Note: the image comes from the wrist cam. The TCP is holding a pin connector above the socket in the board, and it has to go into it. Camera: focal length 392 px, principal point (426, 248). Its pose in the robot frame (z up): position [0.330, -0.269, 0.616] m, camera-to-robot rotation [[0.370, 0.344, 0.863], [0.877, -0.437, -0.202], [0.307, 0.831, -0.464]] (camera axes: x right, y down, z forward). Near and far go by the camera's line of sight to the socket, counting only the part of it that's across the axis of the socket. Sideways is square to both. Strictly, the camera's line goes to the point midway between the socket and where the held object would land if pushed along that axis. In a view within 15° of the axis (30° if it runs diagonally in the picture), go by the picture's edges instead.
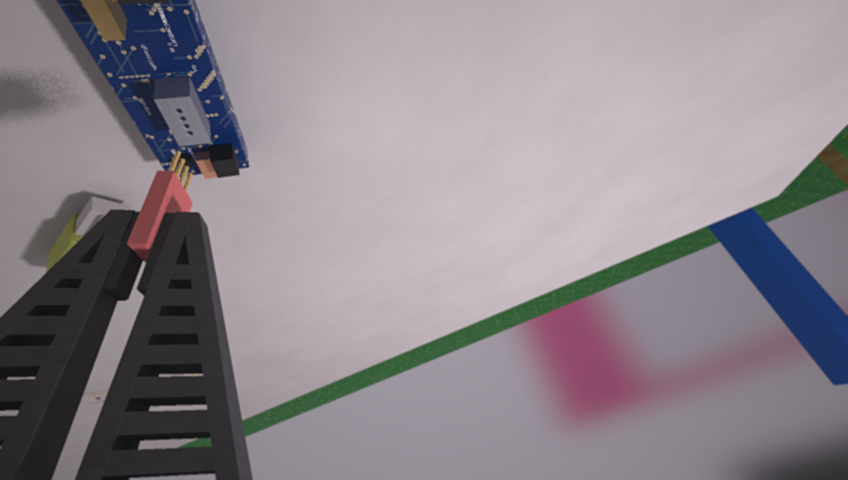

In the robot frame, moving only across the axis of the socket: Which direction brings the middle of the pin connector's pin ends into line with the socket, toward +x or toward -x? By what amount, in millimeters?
+x, 1.7 mm
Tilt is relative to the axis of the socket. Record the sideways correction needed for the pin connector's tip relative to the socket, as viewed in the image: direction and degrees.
Left, 15°
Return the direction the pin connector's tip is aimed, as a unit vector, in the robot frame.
[0.14, 0.22, -0.97]
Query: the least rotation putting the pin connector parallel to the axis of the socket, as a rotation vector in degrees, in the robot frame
[-13, 8, 0]
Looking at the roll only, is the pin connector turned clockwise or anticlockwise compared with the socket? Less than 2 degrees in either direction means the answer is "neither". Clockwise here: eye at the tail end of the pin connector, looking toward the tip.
neither
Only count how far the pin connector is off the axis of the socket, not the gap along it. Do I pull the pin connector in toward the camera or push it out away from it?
Push it out away from the camera, 2.2 mm.
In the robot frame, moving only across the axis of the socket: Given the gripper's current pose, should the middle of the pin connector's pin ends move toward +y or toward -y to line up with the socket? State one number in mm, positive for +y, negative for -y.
-1.5
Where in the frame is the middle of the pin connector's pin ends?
(184, 163)
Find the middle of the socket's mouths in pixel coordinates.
(184, 122)
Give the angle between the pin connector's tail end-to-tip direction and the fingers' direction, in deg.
0 degrees
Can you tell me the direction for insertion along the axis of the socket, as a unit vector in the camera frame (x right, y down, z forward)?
[-0.31, -0.83, 0.46]
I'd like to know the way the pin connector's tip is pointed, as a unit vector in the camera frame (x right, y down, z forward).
[-0.05, -0.85, 0.53]
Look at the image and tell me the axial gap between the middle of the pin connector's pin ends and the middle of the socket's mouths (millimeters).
17.3 mm
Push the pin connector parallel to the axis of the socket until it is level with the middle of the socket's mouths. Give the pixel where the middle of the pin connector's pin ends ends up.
(183, 116)
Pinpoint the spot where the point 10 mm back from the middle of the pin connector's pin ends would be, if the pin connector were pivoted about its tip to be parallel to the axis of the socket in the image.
(185, 194)
